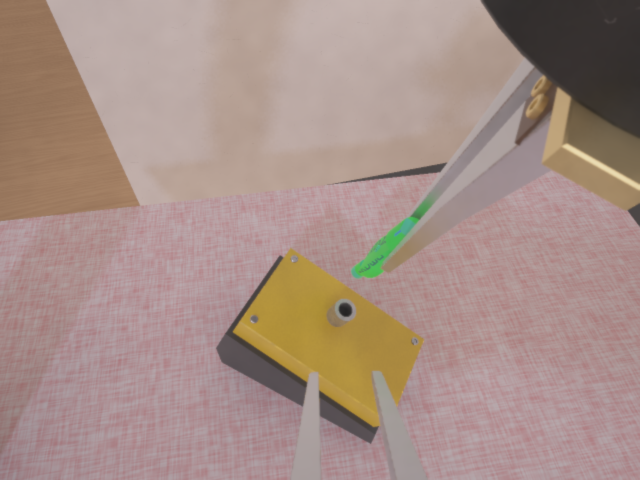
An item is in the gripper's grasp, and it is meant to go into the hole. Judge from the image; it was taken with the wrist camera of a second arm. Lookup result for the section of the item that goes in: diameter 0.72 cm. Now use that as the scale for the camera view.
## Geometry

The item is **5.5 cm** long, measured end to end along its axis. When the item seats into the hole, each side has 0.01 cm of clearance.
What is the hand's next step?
Tilt the item's back end 3° left, pivoting on its tip. Shift the item 2.6 mm left and 17.6 mm toward the bottom of the picture. Then push it straight in.
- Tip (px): (356, 272)
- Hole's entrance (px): (345, 309)
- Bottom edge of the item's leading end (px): (357, 278)
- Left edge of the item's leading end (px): (350, 271)
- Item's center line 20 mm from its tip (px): (375, 259)
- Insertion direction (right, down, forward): [-0.32, 0.43, 0.84]
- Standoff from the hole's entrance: 10.9 mm
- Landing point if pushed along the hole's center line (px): (349, 279)
